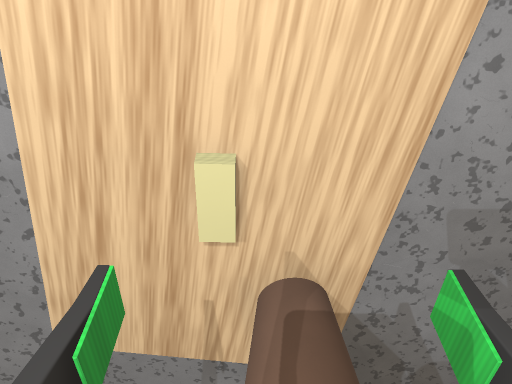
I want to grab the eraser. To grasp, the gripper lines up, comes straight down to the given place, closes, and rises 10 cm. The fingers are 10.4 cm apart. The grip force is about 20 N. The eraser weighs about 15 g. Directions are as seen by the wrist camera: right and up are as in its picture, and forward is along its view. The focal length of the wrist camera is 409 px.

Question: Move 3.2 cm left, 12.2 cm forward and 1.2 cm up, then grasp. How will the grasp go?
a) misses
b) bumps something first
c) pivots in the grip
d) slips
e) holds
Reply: a

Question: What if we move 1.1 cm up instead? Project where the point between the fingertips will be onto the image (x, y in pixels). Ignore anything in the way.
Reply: [279, 259]

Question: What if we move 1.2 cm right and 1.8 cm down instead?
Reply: [315, 347]

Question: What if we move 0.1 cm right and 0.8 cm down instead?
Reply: [281, 316]

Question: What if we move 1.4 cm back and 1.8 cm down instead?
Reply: [282, 367]

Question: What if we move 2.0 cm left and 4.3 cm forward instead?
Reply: [228, 267]

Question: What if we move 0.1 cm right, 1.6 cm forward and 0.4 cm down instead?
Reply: [280, 291]

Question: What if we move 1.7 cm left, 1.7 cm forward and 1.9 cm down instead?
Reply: [232, 333]

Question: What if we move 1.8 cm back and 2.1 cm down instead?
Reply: [283, 382]
